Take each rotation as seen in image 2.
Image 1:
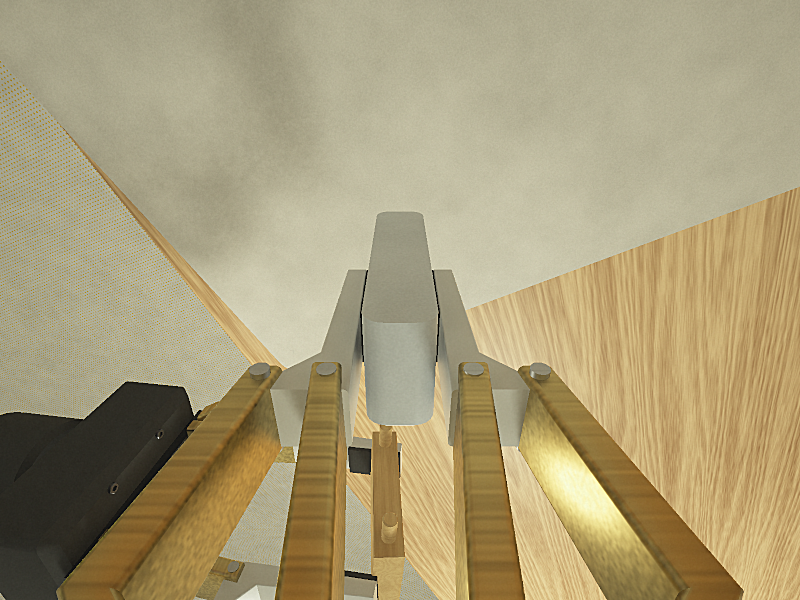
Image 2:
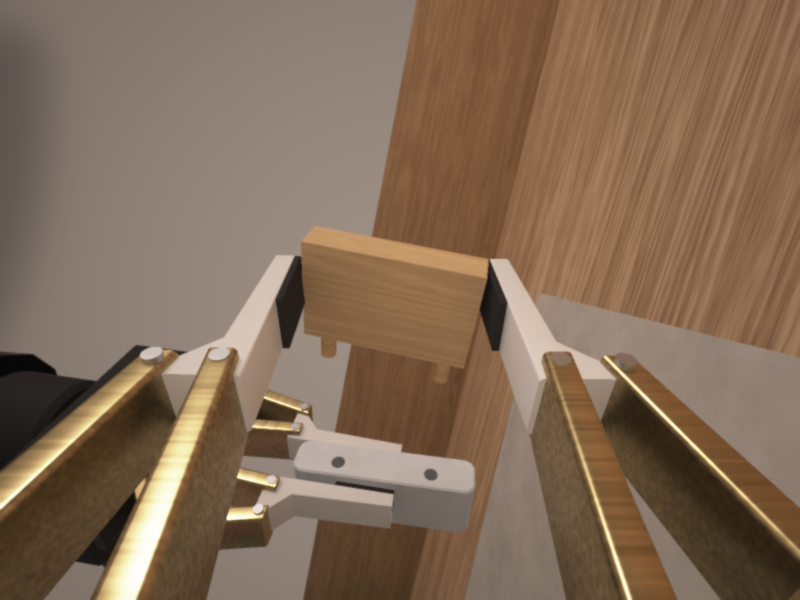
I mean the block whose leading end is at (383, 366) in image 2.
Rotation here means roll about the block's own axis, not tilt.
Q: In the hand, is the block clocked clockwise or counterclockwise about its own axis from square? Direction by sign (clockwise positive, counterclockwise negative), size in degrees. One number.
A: +12
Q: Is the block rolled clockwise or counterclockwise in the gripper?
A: clockwise
